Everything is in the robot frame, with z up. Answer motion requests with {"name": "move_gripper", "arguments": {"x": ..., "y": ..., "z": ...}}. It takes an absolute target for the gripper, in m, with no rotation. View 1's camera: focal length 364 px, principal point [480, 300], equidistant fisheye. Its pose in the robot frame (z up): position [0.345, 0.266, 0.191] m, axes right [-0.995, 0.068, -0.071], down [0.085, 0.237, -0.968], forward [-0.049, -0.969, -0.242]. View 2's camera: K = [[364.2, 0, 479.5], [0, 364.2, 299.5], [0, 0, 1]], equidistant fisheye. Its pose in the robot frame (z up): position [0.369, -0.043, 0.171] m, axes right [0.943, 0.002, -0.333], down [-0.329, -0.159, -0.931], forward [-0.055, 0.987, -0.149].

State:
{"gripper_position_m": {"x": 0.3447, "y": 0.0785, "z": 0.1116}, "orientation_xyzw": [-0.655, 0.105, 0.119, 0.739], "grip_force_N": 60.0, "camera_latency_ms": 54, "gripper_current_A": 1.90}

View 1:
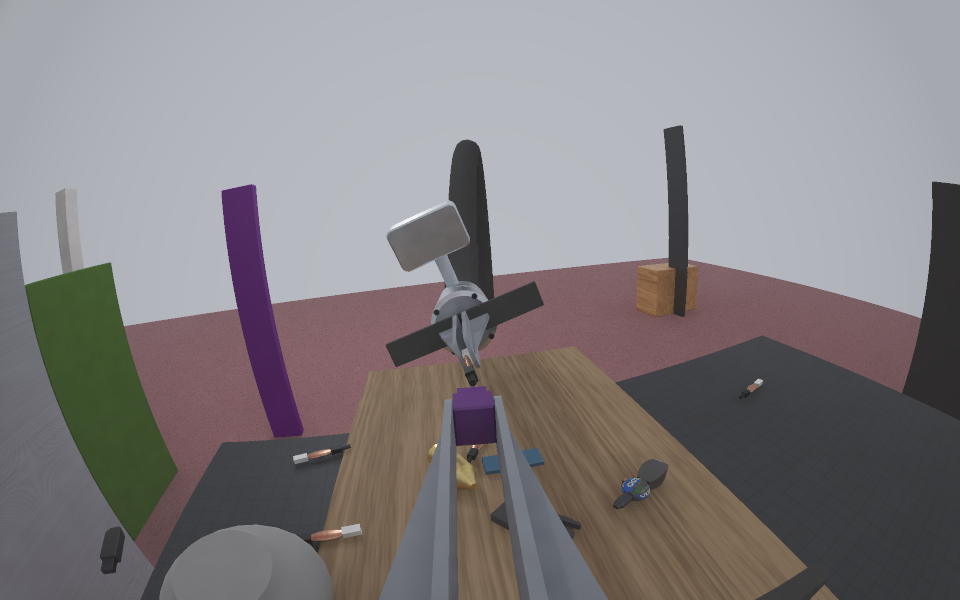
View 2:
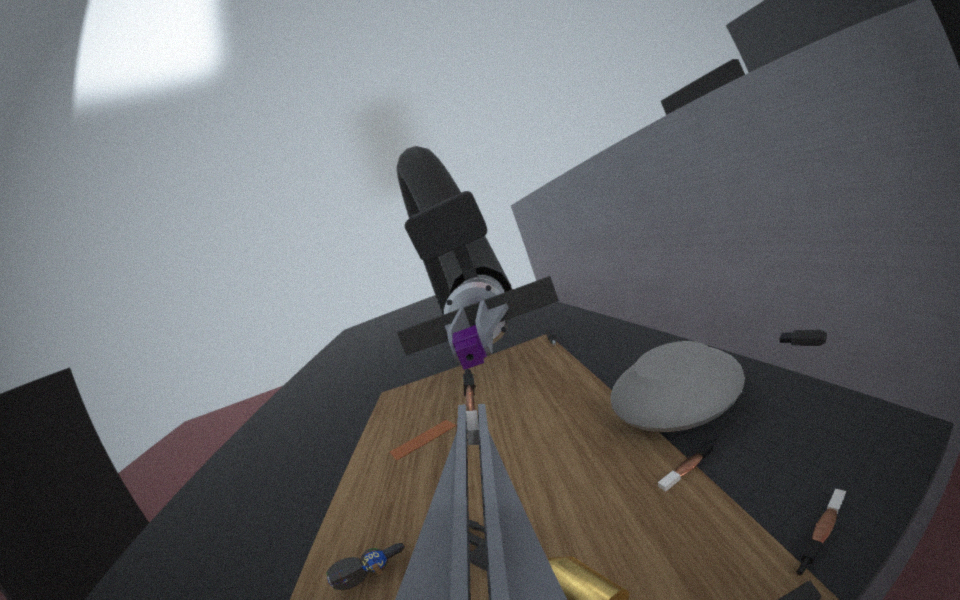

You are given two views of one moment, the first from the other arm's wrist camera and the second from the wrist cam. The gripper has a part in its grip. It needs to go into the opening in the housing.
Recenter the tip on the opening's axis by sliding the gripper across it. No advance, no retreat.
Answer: {"name": "move_gripper", "arguments": {"x": 0.3457, "y": 0.0786, "z": 0.1106}}
